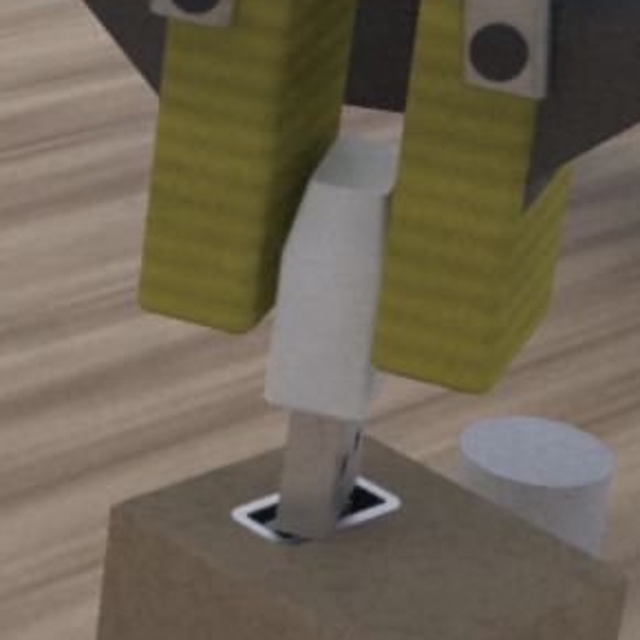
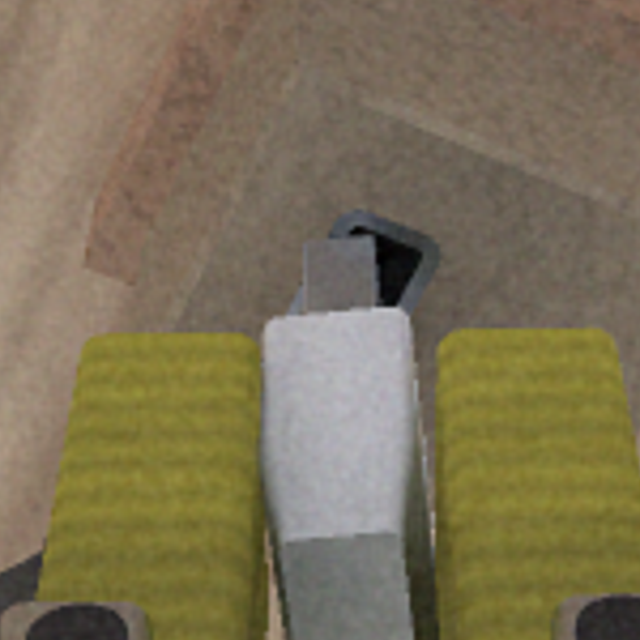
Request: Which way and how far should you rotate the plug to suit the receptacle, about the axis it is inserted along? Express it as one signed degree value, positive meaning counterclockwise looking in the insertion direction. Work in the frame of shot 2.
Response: -31°

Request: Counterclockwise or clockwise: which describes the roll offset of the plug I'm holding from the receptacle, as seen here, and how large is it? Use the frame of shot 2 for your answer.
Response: Counterclockwise, 31°.

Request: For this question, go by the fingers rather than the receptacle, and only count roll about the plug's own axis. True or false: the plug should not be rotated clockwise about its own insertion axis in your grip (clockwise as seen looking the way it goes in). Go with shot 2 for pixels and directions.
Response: False

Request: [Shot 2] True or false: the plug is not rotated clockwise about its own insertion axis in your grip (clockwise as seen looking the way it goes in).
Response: True
